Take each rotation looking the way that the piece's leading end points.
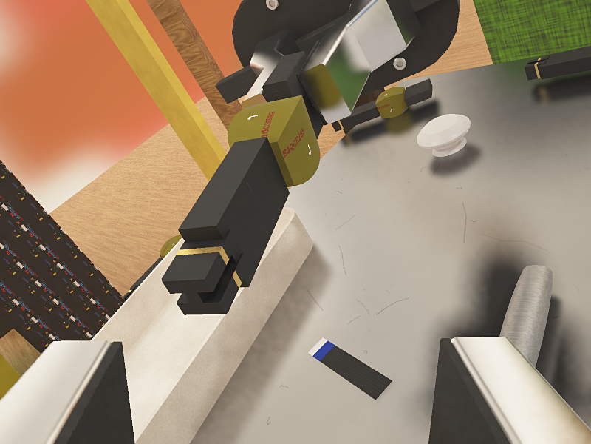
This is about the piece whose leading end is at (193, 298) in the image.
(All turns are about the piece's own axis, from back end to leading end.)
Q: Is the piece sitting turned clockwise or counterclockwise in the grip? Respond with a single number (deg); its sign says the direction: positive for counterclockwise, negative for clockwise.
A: +13
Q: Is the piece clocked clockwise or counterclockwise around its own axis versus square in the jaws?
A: counterclockwise
